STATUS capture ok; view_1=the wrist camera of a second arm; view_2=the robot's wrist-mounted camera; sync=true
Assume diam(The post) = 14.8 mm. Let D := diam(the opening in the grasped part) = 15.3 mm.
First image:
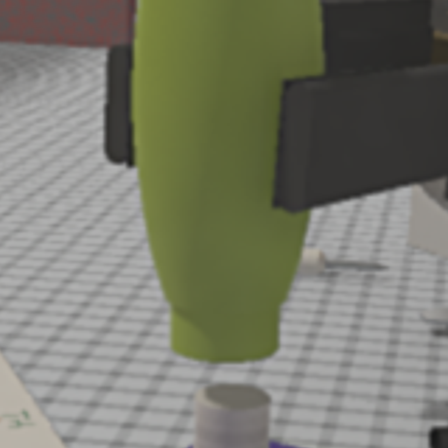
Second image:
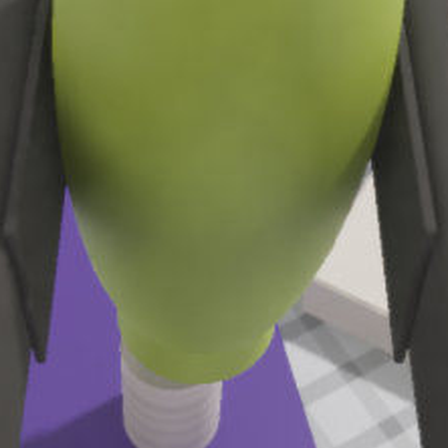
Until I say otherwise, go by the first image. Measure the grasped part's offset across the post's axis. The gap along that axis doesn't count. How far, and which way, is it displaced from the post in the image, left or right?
2 mm left

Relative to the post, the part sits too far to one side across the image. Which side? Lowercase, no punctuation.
left

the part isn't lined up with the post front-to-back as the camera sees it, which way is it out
back, away from the camera
